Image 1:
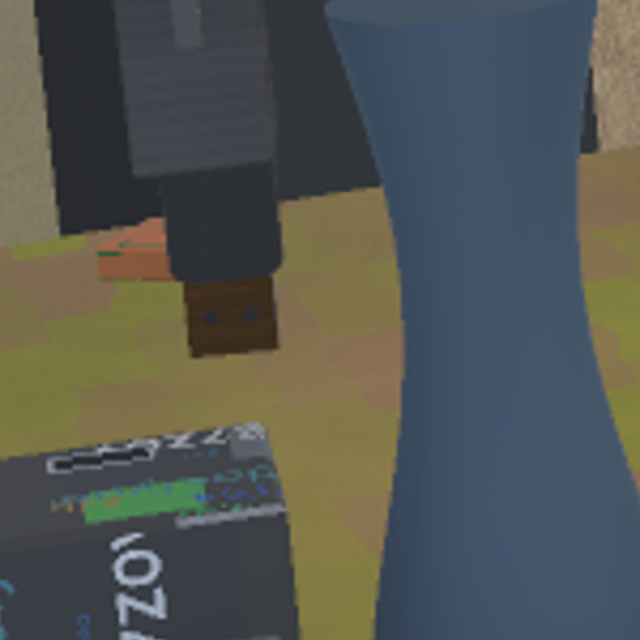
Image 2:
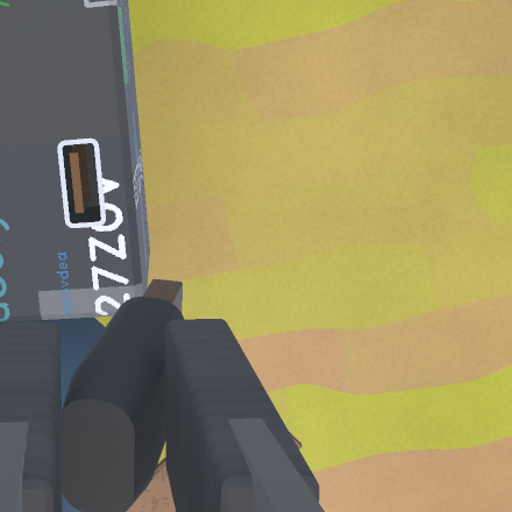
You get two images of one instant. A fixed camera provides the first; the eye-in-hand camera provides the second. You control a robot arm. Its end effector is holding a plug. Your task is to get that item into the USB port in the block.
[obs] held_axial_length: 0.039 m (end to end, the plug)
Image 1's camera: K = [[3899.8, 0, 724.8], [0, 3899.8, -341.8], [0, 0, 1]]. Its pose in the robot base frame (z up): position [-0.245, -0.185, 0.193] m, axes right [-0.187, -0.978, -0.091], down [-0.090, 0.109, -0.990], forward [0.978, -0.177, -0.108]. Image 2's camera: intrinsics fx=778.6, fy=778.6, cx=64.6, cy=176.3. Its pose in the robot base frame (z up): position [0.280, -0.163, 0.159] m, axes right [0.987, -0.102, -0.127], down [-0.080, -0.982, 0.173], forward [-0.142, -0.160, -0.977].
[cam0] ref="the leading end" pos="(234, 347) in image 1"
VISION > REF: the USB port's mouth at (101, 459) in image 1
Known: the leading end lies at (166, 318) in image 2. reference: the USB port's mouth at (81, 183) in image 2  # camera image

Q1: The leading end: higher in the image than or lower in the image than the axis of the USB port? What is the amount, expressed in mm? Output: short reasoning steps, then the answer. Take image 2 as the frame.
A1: Leading end at (166, 318), USB port at (81, 183)
Gap along the axis ≈ 9.2 mm
Pushed straight in, it lands at (166, 298)
Its miss has a component of 111.9 px toward the bottom of the picture
Scale that way ≈ 6.19 px/mm
Offset = 111.9 / 6.19 = 18.1 mm
Answer: lower, 18.1 mm
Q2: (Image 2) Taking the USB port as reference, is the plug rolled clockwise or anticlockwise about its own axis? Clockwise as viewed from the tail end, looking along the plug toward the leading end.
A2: clockwise
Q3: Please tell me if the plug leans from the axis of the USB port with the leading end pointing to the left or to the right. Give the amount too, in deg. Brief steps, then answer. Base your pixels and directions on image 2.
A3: Leading end at (166, 318)
30 mm back along its center line: (117, 415)
If it were straight, that would be at (166, 415)
The difference has a component of 49.0 px to the left
At about 9.21 px/mm, that's 49.0 / 9.21 = 5.3 mm
Its tail end leans asin(5.3 / 30) = 10° that way, so its leading end points to the right
Answer: right, 10°
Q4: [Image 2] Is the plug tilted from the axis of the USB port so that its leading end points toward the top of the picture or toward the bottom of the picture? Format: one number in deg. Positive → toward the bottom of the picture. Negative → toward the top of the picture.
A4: -1
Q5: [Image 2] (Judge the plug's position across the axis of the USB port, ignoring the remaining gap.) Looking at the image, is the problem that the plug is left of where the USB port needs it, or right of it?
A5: It's right of it.
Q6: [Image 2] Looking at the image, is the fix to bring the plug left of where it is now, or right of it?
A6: The fix is to bring it left.
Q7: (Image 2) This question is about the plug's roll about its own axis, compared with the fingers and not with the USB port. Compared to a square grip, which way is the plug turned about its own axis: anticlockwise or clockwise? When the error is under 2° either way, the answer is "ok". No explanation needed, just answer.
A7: ok
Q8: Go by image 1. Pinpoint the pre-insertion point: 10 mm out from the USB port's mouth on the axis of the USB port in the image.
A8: (92, 385)
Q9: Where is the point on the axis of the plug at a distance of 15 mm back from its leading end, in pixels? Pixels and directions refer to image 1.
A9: (224, 246)
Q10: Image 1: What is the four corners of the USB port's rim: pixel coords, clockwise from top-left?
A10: (53, 460), (147, 446), (149, 457), (53, 471)
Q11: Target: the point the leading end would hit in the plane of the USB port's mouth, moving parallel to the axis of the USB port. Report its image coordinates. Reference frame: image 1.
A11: (242, 413)
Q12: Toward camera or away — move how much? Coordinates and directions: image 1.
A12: 11.9 mm toward the camera.
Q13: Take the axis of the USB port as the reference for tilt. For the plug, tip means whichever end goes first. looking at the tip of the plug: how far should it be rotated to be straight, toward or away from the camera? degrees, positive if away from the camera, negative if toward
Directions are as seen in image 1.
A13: -10°
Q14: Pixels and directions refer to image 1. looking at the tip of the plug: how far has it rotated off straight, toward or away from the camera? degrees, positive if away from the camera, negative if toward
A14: +10°
